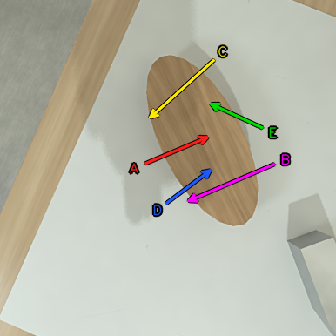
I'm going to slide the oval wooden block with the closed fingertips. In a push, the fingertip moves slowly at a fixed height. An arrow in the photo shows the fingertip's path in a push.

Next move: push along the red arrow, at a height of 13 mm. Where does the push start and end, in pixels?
From [145, 163] to [206, 137]

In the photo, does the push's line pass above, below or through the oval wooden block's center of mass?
Through it

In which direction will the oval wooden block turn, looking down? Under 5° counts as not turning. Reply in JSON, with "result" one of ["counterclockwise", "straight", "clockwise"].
{"result": "straight"}
